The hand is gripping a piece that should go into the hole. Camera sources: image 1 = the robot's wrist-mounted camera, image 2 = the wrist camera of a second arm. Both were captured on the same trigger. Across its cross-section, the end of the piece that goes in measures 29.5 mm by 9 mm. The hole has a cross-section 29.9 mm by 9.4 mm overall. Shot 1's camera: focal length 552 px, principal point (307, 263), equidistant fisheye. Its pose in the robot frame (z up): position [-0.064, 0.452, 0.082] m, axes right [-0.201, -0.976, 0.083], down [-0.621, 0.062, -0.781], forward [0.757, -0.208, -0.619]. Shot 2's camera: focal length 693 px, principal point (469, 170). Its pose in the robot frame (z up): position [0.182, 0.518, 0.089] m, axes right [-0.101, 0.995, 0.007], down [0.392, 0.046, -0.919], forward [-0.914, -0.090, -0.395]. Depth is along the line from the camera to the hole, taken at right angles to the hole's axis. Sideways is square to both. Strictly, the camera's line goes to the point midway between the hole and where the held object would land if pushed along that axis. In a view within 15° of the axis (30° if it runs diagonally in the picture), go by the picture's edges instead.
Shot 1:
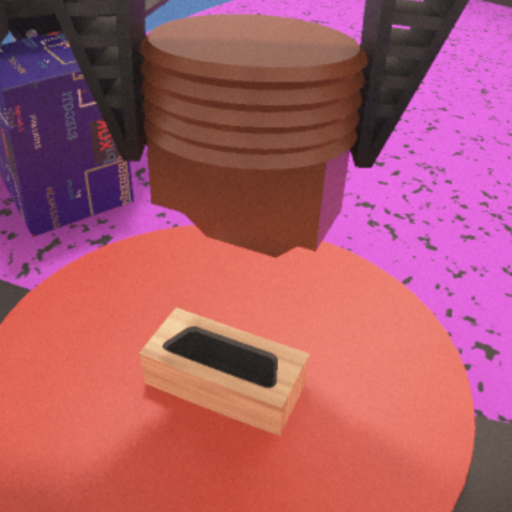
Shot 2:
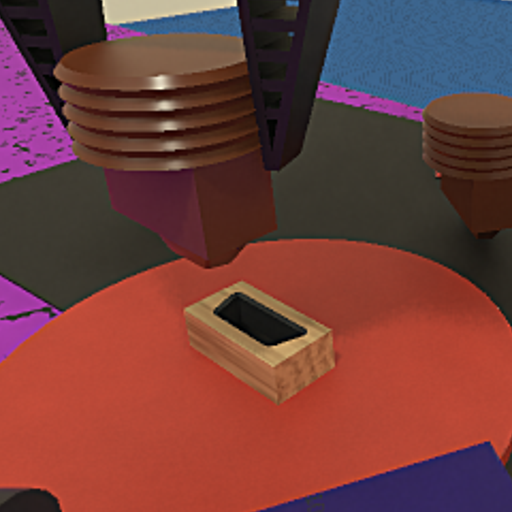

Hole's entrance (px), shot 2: (255, 319)
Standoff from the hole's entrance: 26.7 mm
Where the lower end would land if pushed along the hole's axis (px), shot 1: (244, 320)
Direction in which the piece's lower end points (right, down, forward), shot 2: [0.00, 0.92, 0.39]
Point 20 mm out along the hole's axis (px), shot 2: (247, 255)
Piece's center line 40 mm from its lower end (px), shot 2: (171, 96)

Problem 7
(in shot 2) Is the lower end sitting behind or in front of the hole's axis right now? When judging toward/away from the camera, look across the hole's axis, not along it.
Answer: In front

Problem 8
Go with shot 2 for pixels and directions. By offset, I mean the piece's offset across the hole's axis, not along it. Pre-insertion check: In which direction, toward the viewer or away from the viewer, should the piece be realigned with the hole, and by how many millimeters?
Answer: Away from the viewer, 7.3 mm
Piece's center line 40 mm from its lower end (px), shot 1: (250, 82)

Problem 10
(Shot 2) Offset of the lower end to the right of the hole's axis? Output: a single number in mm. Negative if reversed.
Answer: -11.3

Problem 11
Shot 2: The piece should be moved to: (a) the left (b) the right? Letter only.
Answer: b
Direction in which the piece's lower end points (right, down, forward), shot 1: [-0.09, 0.78, 0.62]
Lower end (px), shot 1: (245, 240)
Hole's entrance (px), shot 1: (224, 353)
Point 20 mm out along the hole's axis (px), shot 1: (222, 295)
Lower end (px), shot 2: (198, 254)
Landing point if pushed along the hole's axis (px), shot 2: (213, 344)

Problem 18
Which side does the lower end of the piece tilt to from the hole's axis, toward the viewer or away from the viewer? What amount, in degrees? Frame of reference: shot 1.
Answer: Away, 0.1°
